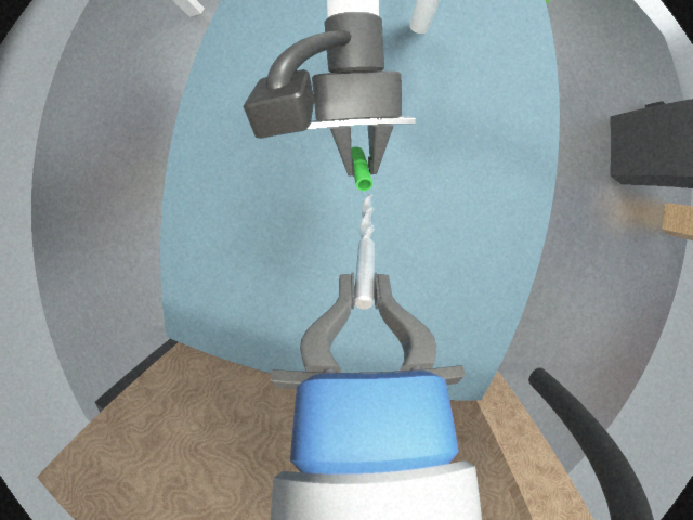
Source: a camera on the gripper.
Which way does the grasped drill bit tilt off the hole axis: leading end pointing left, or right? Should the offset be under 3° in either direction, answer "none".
Right
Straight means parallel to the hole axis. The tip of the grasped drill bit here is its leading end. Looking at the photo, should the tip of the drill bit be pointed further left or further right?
It should be pointed further left.
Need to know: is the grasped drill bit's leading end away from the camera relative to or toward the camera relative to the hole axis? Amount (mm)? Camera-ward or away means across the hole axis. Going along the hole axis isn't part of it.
Away, 1.5 mm
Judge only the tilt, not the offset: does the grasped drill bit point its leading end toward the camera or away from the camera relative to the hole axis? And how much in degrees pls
Away, 12°
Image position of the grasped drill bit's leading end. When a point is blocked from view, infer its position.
(368, 199)
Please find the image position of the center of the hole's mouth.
(364, 184)
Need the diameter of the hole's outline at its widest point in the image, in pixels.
13 px
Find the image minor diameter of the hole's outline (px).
10 px
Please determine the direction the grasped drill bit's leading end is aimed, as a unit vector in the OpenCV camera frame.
[0.09, -0.67, 0.73]
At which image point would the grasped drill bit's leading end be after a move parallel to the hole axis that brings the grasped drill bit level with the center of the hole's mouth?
(364, 185)
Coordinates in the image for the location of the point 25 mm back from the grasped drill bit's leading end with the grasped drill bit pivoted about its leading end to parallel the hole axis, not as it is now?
(373, 217)
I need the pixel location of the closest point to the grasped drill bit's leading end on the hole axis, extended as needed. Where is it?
(368, 197)
